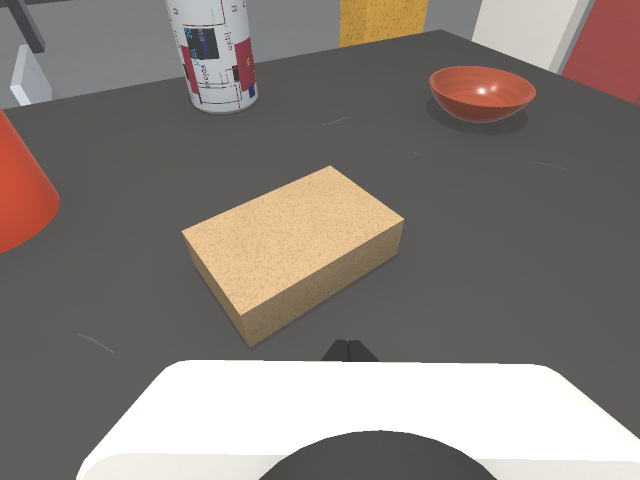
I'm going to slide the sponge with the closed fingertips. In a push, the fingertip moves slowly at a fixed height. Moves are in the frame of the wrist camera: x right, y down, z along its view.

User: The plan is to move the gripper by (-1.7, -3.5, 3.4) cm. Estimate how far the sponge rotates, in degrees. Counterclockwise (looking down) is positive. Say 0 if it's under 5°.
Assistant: 0

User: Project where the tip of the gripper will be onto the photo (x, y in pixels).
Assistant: (310, 261)
